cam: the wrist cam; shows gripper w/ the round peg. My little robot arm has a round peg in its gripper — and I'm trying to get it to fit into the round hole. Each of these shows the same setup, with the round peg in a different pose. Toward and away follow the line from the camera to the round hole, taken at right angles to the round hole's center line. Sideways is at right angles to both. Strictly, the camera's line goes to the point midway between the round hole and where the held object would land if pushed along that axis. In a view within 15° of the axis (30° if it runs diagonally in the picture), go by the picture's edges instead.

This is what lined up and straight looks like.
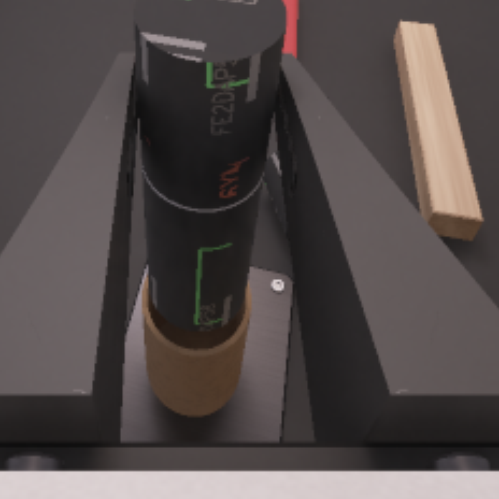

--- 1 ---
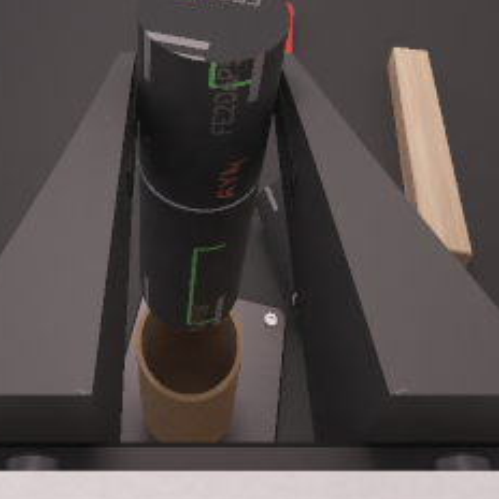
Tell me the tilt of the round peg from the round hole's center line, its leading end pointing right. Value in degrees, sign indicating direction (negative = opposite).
-2

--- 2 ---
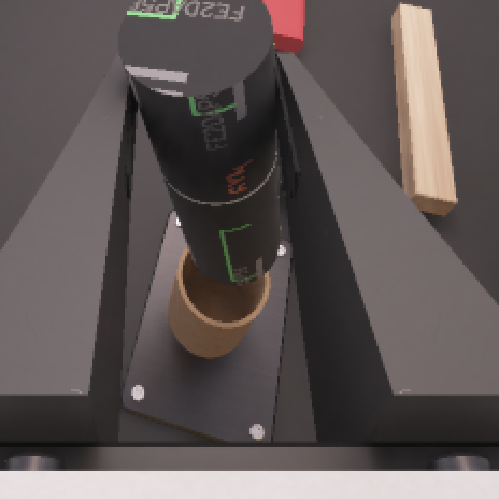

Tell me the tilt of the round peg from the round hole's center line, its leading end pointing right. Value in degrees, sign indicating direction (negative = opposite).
12

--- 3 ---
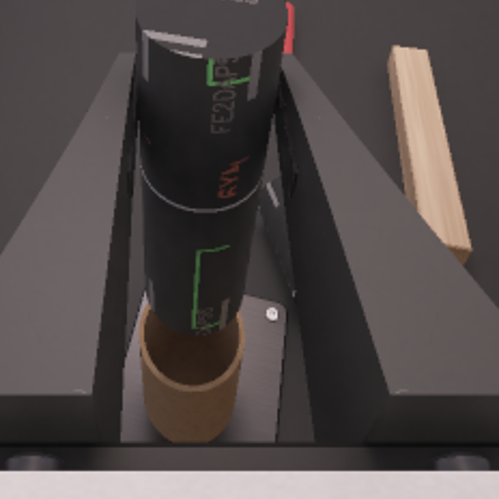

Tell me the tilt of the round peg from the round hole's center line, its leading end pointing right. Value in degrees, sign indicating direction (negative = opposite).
-1

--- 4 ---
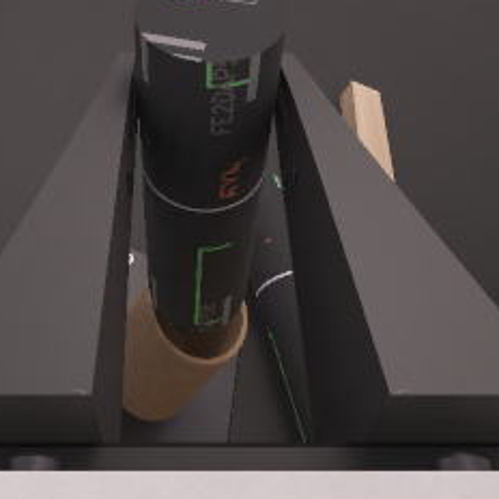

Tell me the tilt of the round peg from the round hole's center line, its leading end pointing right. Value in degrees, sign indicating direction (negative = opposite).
15

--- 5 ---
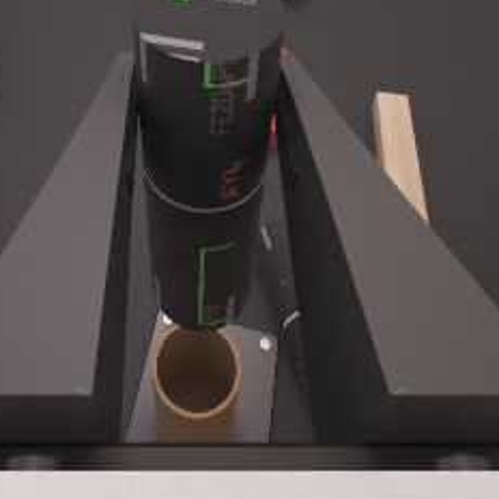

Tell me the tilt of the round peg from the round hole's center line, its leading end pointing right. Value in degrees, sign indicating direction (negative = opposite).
0

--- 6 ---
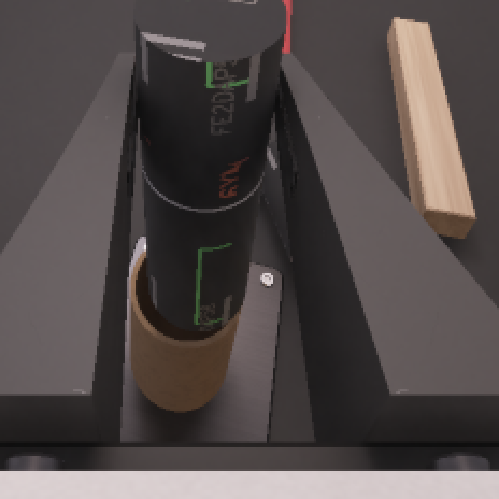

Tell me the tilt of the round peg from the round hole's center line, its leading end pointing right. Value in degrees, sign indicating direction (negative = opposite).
2

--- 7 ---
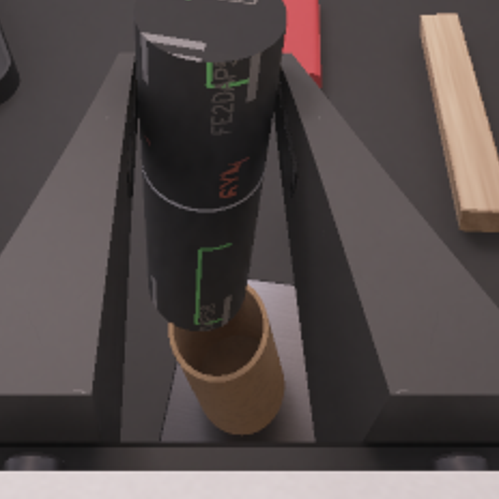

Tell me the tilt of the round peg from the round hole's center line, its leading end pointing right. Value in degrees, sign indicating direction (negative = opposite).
-12
